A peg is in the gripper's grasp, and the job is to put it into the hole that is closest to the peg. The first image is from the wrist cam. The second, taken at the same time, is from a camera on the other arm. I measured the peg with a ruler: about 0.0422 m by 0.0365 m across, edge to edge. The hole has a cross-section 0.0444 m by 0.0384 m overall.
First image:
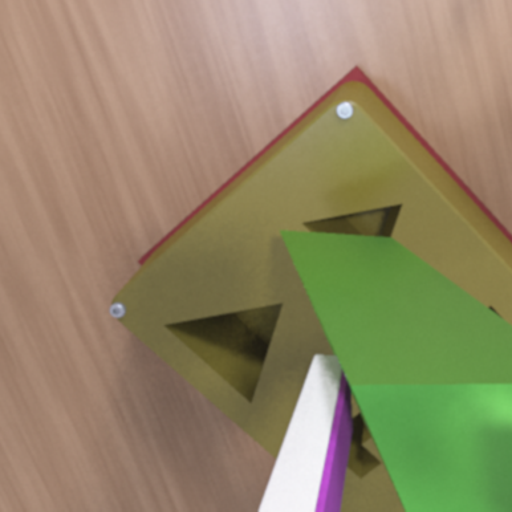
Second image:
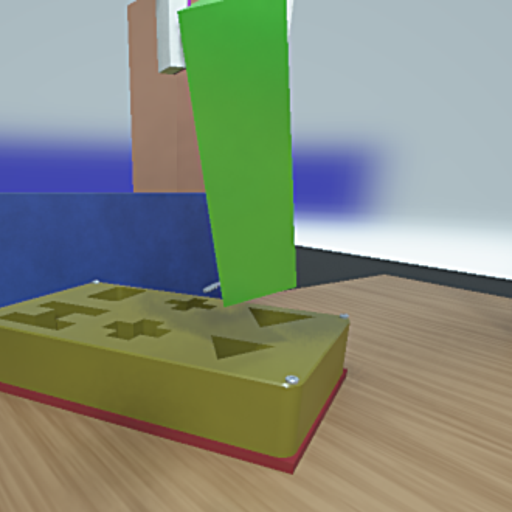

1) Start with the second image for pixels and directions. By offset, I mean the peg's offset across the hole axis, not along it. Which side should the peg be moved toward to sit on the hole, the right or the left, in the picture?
left

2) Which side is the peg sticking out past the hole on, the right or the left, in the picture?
right

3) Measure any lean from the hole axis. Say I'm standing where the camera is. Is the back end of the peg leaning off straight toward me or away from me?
Toward

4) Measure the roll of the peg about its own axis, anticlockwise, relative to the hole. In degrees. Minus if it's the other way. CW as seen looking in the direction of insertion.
-21

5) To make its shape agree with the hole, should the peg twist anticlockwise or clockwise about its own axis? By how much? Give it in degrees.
21 deg anticlockwise

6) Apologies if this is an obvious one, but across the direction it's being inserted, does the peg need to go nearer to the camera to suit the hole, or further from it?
further

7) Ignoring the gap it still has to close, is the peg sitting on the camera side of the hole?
Yes

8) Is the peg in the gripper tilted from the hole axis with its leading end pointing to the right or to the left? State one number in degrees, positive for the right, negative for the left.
9

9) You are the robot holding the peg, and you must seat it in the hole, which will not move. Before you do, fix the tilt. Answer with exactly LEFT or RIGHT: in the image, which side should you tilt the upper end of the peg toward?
RIGHT
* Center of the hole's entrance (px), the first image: (358, 240)
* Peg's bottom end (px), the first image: (333, 267)
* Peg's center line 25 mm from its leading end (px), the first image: (345, 285)
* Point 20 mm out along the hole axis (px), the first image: (354, 262)
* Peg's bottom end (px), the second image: (253, 286)
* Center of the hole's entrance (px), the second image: (234, 346)
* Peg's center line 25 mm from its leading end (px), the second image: (249, 246)
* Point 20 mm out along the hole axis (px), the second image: (236, 314)
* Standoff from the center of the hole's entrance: 3.81 cm
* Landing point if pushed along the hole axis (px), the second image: (249, 349)
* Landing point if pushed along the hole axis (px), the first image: (344, 223)

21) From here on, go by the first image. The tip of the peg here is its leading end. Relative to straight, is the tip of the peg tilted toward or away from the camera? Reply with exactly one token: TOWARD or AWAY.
AWAY

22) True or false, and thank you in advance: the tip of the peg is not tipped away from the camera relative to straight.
False
